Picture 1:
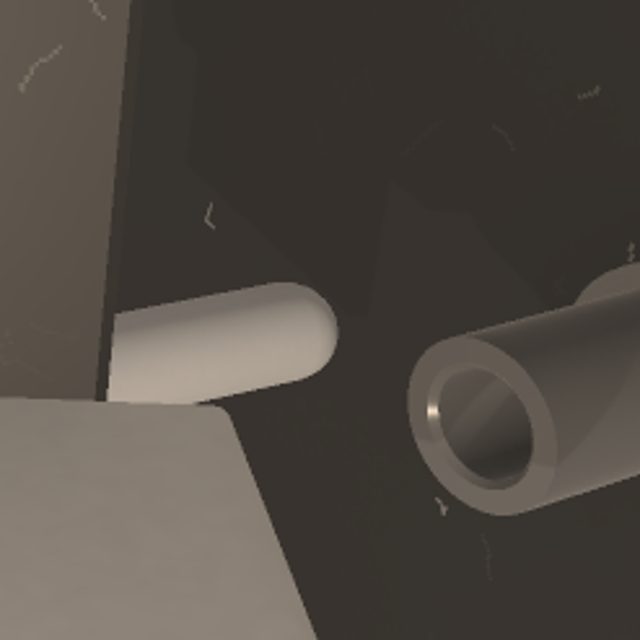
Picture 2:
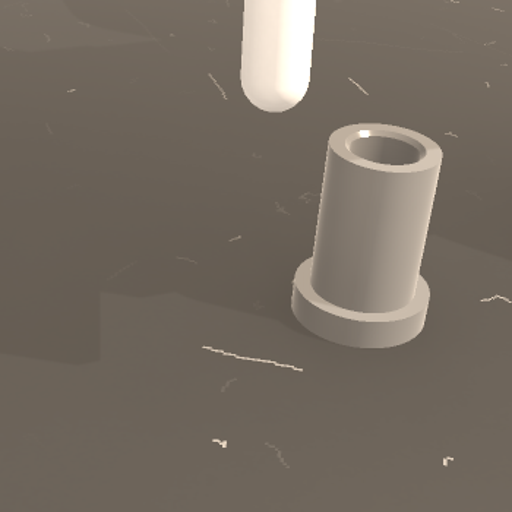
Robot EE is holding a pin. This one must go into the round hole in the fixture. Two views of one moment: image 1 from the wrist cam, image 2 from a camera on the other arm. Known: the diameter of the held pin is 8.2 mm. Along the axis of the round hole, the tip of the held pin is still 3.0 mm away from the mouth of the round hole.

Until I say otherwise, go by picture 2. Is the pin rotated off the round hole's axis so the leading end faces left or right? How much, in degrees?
2.1 deg right
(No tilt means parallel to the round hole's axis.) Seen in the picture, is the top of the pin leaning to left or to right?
left
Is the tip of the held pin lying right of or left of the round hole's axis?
Left
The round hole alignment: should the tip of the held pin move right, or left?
Right
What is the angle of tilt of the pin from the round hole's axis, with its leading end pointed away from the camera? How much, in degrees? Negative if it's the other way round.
-0.6
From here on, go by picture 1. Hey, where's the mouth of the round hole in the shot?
[478, 426]
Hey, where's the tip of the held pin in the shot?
[324, 323]
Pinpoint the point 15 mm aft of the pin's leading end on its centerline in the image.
[172, 354]
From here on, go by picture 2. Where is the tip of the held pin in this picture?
[272, 109]
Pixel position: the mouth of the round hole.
[385, 147]
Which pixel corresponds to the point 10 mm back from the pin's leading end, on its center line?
[278, 27]
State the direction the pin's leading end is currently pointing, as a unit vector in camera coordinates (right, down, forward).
[-0.06, 0.83, 0.56]
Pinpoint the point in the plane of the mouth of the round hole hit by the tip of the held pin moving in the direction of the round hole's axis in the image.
[270, 132]
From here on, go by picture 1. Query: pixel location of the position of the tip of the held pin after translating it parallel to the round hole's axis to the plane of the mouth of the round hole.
[352, 316]
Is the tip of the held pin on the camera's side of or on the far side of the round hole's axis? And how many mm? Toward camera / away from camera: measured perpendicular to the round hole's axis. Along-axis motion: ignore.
9 mm to the far side
